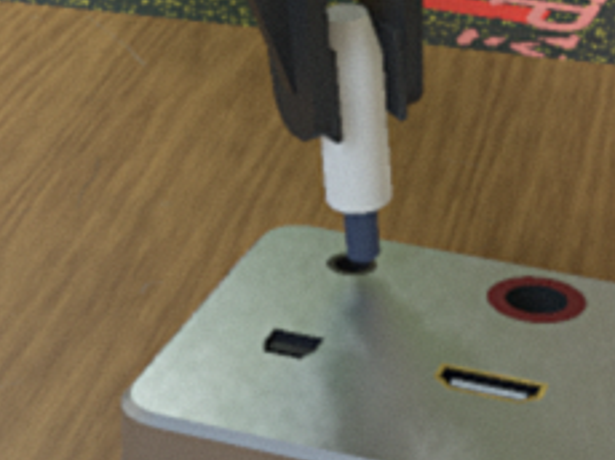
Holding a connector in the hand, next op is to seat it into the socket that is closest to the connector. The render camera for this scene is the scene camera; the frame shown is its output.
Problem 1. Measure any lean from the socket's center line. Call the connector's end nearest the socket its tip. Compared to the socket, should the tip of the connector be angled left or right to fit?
Left.
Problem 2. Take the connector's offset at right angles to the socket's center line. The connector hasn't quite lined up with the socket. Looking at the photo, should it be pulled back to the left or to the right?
It should be pulled back to the left.
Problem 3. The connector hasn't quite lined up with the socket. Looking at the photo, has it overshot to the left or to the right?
It has overshot to the right.
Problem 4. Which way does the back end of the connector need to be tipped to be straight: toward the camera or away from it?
The back end needs to be tipped away from the camera.
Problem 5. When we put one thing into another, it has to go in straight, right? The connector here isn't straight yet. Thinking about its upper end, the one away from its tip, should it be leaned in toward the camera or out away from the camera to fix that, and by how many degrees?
Out away from the camera, 4 degrees.
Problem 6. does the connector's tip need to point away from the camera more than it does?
no
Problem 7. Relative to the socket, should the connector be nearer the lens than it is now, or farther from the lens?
Farther
